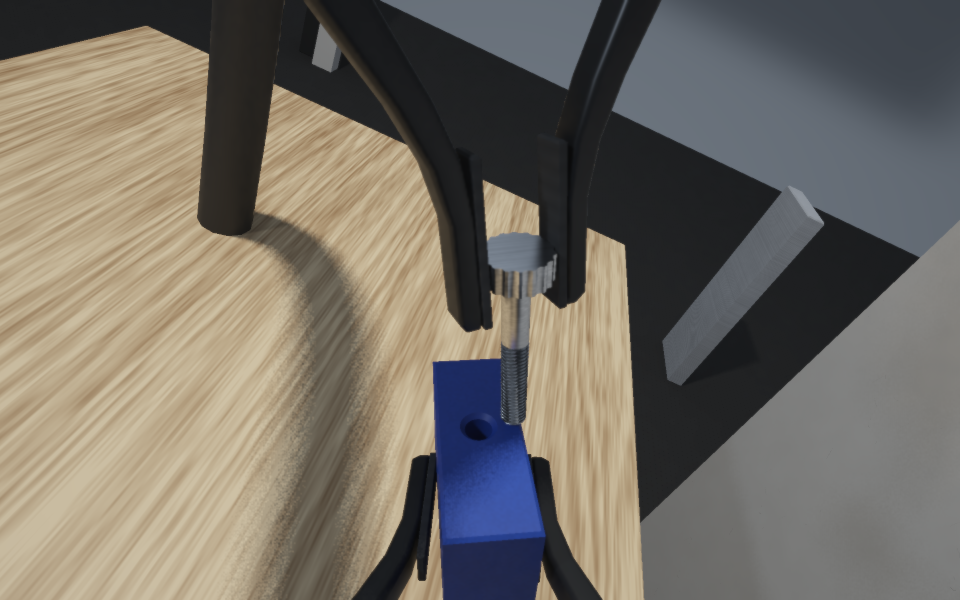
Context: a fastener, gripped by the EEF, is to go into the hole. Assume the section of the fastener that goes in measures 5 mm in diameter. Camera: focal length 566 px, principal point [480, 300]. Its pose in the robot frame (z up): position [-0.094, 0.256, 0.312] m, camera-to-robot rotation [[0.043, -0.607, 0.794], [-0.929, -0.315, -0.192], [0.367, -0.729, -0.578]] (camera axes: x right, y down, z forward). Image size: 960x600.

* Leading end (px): [513, 416]
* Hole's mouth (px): [478, 426]
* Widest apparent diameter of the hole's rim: 28 px
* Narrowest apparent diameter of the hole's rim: 21 px
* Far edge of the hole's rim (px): [479, 415]
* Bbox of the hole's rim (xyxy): [464, 415, 492, 436]
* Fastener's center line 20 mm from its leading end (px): [515, 335]
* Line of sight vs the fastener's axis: 42°
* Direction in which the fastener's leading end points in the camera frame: [0.02, 0.81, 0.59]
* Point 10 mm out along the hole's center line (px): [480, 387]
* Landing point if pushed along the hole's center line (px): [513, 418]
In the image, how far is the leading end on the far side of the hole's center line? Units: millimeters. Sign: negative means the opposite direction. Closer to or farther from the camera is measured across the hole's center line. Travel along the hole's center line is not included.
2.7
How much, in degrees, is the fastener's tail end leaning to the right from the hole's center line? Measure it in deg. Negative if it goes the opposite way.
-3
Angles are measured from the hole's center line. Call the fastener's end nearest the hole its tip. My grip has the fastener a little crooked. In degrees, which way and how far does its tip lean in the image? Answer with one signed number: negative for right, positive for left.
-3°
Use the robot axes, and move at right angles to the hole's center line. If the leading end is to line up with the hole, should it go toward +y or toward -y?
+y
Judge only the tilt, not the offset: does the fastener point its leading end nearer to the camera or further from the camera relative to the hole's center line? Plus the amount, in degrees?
1° further
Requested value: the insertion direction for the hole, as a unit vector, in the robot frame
[-0.04, -0.34, -0.94]
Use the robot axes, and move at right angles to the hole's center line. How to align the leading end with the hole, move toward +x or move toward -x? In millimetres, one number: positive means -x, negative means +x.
2.5
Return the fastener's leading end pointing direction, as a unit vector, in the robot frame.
[-0.02, -0.39, -0.92]
